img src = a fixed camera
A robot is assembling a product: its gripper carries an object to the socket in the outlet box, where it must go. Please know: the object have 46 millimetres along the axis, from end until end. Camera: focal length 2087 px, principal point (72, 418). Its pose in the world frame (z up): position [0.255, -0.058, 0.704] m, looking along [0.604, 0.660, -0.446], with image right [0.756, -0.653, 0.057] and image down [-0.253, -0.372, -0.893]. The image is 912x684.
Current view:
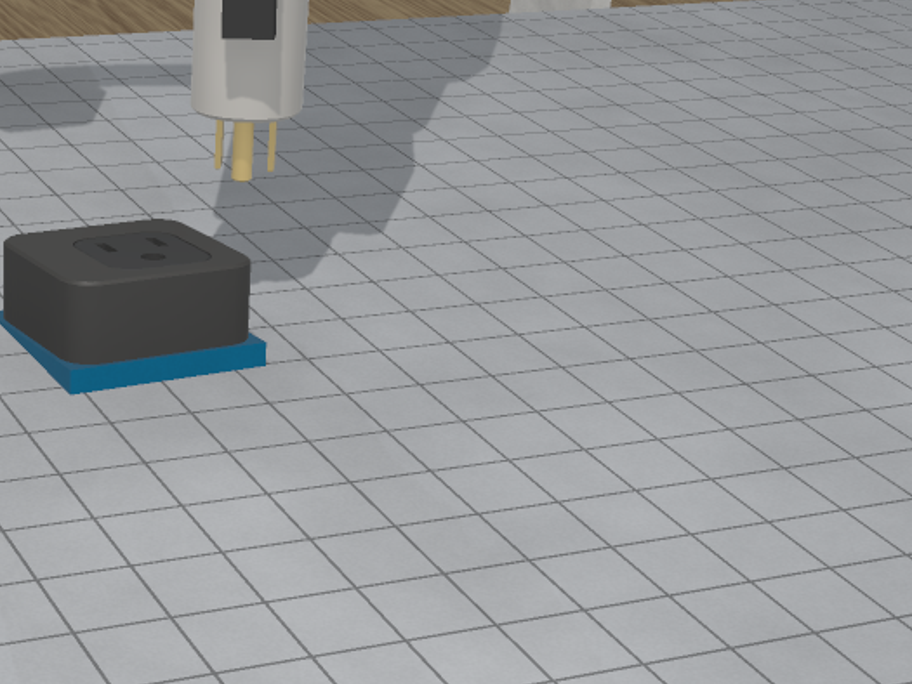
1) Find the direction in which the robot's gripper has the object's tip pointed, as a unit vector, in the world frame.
[-0.02, -0.08, -1.00]
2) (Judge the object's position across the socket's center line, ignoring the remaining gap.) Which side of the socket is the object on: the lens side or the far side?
the far side
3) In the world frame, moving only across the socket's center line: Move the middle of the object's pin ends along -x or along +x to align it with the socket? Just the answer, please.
-x
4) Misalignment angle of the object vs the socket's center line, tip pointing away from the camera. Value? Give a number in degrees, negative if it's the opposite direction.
2
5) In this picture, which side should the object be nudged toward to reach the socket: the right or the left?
It should be nudged toward the left.
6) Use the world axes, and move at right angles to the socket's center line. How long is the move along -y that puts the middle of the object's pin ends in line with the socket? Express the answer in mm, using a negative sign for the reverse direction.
6
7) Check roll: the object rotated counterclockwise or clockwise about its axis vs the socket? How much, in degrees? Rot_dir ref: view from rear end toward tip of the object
33° clockwise
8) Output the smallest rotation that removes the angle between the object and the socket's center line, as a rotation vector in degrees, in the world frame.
[-2, 1, 0]
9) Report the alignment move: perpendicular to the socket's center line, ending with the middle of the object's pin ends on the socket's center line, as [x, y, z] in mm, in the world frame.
[-38.1, -5.7, 2.0]
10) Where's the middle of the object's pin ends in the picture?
(243, 173)
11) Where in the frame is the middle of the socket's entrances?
(141, 250)
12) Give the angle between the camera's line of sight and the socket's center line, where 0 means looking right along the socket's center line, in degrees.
74
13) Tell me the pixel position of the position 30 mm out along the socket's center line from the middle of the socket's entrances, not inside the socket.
(144, 120)
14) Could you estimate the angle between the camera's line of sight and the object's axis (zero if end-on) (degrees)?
75
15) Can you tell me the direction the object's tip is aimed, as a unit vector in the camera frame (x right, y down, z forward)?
[-0.02, 0.93, 0.38]
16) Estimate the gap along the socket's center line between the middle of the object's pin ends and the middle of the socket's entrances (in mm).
11
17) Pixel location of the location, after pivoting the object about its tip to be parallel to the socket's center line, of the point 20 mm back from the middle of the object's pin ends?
(246, 90)
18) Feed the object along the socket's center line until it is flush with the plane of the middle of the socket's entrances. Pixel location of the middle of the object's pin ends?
(241, 217)
